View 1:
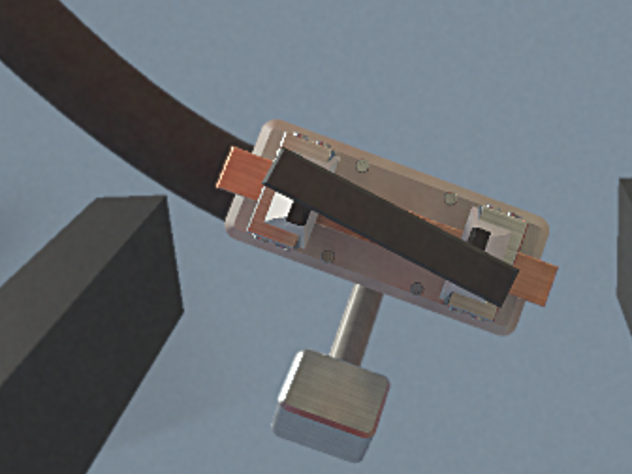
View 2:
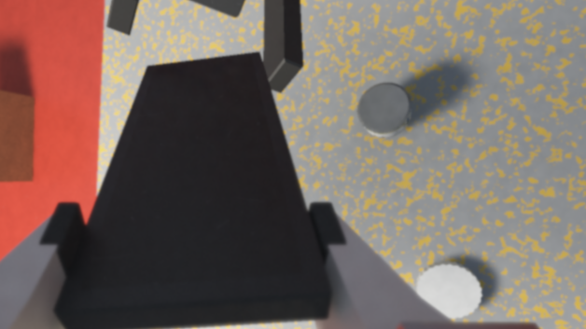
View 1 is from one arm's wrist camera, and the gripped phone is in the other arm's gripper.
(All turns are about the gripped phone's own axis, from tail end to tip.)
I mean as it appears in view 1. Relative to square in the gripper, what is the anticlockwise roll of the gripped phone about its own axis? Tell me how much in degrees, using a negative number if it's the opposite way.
-7
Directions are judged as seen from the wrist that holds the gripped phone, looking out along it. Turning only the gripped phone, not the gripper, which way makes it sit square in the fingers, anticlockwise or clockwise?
clockwise
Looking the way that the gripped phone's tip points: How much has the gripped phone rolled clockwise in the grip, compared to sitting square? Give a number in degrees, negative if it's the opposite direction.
-7
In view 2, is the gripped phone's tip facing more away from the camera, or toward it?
away
